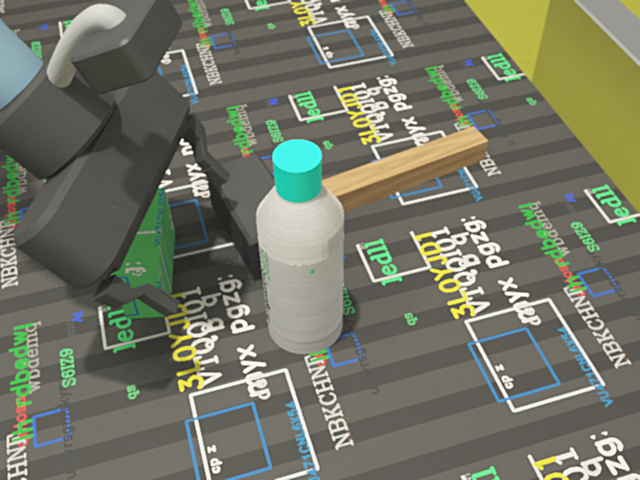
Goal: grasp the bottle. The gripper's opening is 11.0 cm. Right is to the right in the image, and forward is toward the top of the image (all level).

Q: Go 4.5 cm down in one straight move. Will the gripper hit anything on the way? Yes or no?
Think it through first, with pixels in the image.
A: Path of the gripper's tip: (200, 240) to (208, 282)
Height above the table: 7.5 cm to 3.0 cm
After 3.1 cm, a finger hits the mallet at (227, 207).
Answer: Yes
